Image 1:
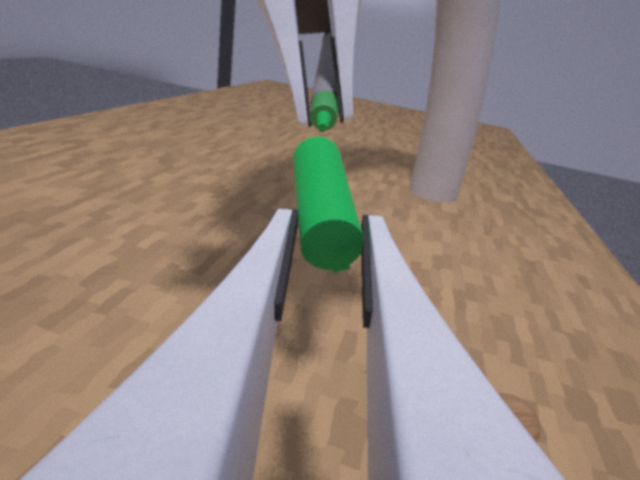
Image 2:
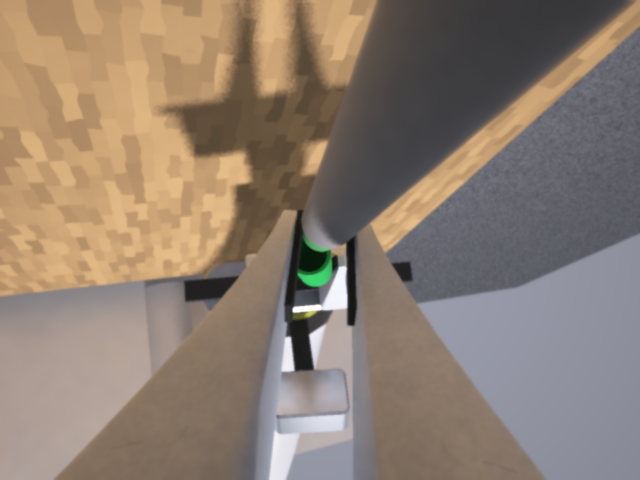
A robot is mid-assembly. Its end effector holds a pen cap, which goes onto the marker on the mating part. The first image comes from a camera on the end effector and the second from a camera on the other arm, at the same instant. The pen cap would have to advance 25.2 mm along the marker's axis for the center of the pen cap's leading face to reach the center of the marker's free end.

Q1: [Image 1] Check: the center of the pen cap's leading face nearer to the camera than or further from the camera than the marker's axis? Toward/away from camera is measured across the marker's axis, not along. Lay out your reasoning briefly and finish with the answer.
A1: Leading end at (316, 158), marker at (322, 128)
Gap along the axis ≈ 25.2 mm
Pushed straight on, it lands at (321, 123)
Its miss has a component of 4.1 px nearer to the camera
Scale that way ≈ 2.61 px/mm
Offset = 4.1 / 2.61 = 1.6 mm
Final answer: Nearer
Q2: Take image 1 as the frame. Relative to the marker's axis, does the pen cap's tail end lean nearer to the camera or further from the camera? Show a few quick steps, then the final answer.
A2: Leading end at (316, 158)
30 mm back along its center line: (326, 211)
If it were straight, that would be at (308, 215)
The difference has a component of 5.5 px nearer to the camera
At about 3.14 px/mm, that's 5.5 / 3.14 = 1.8 mm
Its tail end leans asin(1.8 / 30) = 3° that way, so its leading end points further from the camera
Final answer: Nearer
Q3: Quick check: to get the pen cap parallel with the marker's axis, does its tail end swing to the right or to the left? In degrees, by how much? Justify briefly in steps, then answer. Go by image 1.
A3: Leading end at (316, 158)
30 mm back along its center line: (326, 211)
If it were straight, that would be at (308, 215)
The difference has a component of 16.6 px to the right
At about 3.88 px/mm, that's 16.6 / 3.88 = 4.3 mm
Its tail end leans asin(4.3 / 30) = 8° that way, so its leading end points to the left
Final answer: Left, 8°
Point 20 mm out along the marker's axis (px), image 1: (319, 154)
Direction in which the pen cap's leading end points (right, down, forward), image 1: [-0.09, -0.60, 0.79]
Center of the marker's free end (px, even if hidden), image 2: (318, 237)
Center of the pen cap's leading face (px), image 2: (308, 253)
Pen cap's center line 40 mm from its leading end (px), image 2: (314, 268)
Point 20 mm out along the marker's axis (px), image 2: (311, 246)
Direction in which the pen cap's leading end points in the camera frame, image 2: [-0.04, -0.18, -0.98]
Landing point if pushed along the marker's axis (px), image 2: (317, 243)
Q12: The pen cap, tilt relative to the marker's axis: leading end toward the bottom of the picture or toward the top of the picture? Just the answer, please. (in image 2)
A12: Up
